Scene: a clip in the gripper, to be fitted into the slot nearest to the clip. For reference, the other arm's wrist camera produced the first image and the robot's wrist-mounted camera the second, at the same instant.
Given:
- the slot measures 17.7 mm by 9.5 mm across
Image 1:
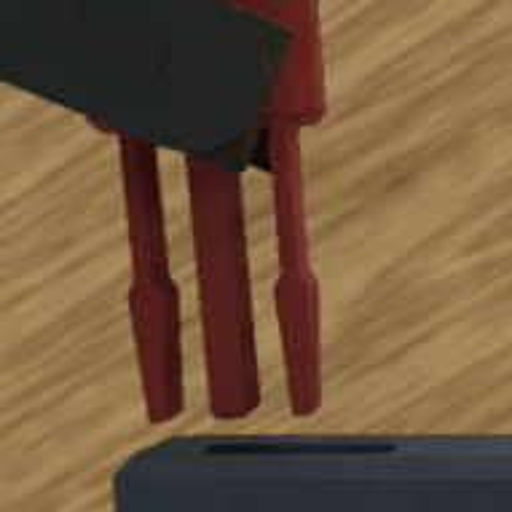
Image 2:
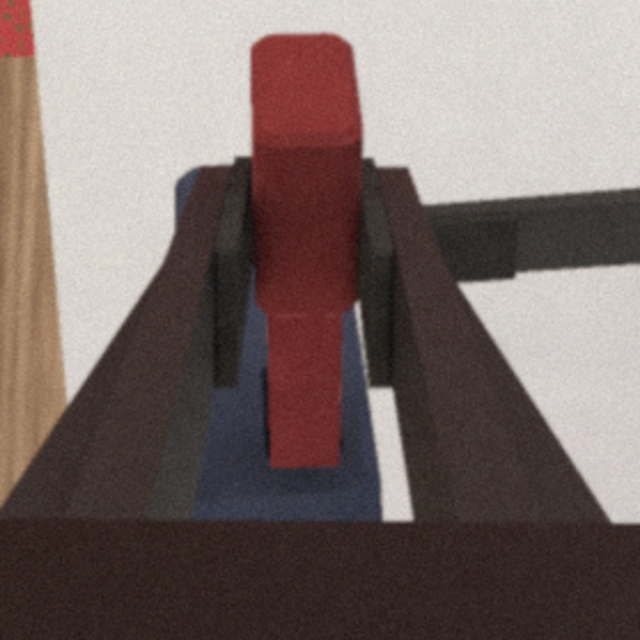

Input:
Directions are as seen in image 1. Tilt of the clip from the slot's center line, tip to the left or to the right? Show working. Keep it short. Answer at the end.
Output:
Tip at (236, 414)
20 mm back along its center line: (215, 189)
If it were straight, that would be at (228, 189)
The difference has a component of 12.6 px to the left
At about 11.42 px/mm, that's 12.6 / 11.42 = 1.1 mm
Its rear end leans asin(1.1 / 20) = 3° that way, so its tip points to the right
Final answer: right
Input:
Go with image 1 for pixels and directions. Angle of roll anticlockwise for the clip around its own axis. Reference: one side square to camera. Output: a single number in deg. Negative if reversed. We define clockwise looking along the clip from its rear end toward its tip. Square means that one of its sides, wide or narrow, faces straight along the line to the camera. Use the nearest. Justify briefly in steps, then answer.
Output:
Across its tip, its midline runs from (157, 417) to (316, 410)
Square to the camera, that would run from (155, 419) to (316, 408)
So it's rolled about 11° clockwise
Final answer: -11
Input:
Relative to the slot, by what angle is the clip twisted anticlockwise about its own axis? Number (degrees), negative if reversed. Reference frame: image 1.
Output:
-1
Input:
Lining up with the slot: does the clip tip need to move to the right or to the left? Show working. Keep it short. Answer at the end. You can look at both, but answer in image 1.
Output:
Tip at (236, 414), slot at (298, 448)
Gap along the axis ≈ 3.2 mm
Pushed straight in, it lands at (238, 448)
Its miss has a component of 60.5 px to the left
Scale that way ≈ 11.0 px/mm
Offset = 60.5 / 11.0 = 5.5 mm
Final answer: right
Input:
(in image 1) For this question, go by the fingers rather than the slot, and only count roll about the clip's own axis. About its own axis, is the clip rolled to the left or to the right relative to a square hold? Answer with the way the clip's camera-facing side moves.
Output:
right
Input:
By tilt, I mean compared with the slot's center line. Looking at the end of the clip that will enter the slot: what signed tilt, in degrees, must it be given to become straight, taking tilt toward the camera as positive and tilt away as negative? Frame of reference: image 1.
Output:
2°
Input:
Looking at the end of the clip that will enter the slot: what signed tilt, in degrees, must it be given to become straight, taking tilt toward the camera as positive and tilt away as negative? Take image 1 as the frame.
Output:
2°
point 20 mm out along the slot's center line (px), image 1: (291, 226)
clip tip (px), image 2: (302, 421)
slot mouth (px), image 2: (301, 408)
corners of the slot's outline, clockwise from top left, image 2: (260, 364), (333, 358), (345, 457), (266, 463)
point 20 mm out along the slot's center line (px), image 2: (292, 282)
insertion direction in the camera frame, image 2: [0.05, 0.83, 0.55]
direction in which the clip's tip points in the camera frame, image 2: [0.00, 0.81, 0.59]
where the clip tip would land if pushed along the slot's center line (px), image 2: (303, 440)
